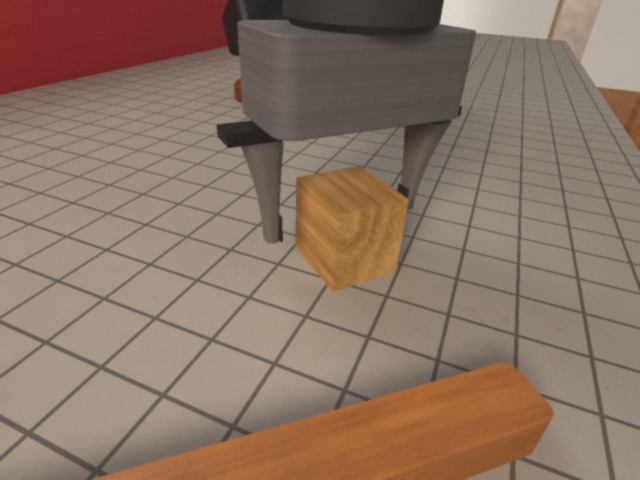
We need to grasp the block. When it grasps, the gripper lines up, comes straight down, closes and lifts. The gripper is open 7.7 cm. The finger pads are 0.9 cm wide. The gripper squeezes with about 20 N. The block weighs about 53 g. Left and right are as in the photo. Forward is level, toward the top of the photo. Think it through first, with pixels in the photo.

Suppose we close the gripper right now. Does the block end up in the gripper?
Open fingertips: [279, 237] and [399, 208]
Their height above the table: 2.6 cm
Way in: clear.
The fingers overlap it by 2.1 cm from their tips.
Width at the pads: 4.1 cm
Once gripped, the pads press on it head-on.
Weight: about 53 g
Center of mass: [346, 225], 0.2 cm horizontally from the middle of where it's gripped
The pads can hold that.
Answer: Yes.
